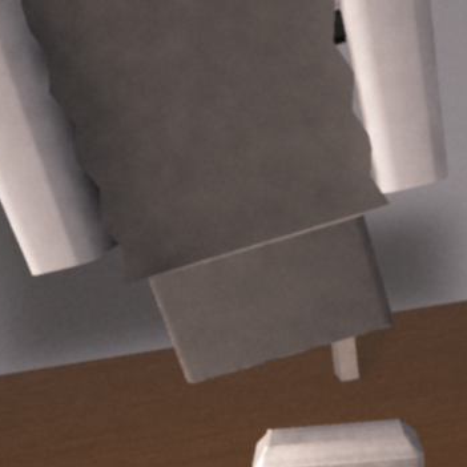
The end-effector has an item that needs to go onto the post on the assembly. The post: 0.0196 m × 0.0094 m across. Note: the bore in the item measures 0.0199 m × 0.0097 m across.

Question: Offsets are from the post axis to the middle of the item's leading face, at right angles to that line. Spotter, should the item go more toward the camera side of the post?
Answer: Yes

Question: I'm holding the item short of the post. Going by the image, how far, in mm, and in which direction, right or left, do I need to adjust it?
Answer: 4.2 mm, right

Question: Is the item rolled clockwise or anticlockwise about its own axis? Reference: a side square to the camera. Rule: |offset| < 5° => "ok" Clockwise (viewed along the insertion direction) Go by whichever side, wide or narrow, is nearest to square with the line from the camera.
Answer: Clockwise

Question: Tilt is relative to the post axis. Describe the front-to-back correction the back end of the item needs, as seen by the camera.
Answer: Leaning away from the camera

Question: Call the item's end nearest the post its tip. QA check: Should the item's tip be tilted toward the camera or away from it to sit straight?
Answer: The tip should be tilted 4° toward the camera.

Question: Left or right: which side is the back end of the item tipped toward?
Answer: Left

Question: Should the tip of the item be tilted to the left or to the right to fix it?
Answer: The tip should be tilted to the left.
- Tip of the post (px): [335, 432]
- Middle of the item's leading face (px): [291, 337]
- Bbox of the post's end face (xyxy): [264, 417, 408, 448]
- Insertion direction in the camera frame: [0.08, 0.97, 0.21]
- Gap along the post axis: 0.0110 m
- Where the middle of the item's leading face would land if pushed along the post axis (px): [299, 422]
